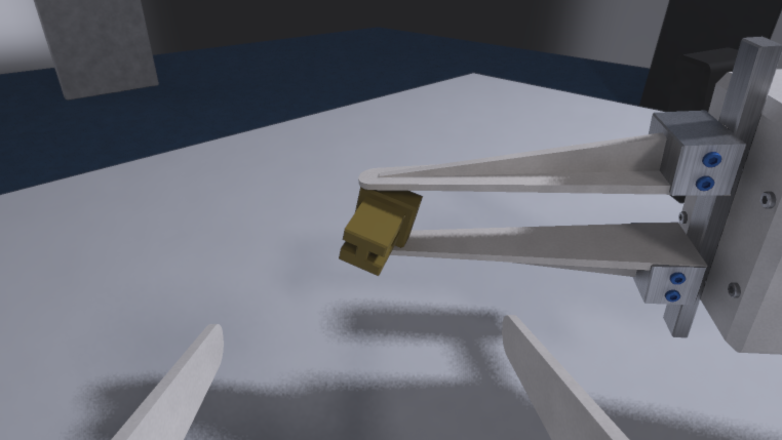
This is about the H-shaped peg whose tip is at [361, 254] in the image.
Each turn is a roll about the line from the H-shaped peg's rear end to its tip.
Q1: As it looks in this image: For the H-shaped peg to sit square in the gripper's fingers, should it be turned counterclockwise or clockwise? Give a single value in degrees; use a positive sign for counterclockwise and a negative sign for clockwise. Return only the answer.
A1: 20

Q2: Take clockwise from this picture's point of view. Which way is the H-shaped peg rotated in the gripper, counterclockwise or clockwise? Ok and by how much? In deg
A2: Clockwise, 20°
